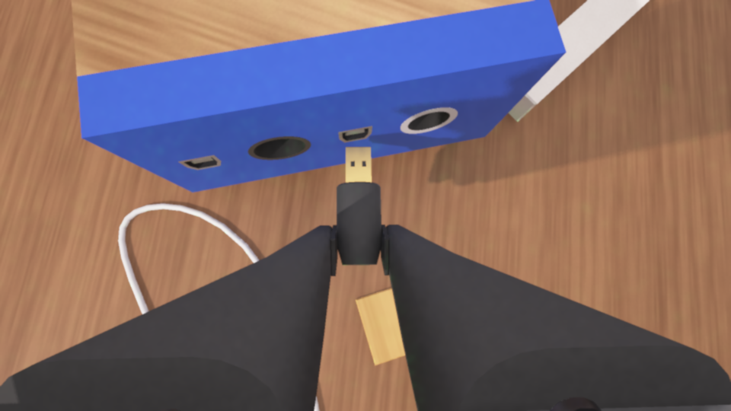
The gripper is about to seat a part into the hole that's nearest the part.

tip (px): (358, 150)
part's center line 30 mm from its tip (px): (359, 242)
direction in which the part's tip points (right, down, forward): [-0.02, -0.98, 0.18]
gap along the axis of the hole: 5.4 mm
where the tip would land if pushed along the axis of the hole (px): (354, 135)
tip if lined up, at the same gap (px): (358, 150)

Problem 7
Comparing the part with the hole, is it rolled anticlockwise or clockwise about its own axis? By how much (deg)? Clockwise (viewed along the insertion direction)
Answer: 0°

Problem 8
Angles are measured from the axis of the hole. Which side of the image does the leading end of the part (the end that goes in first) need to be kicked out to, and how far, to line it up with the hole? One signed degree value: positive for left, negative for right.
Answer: 11°

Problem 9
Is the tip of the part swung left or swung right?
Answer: It's swung right.
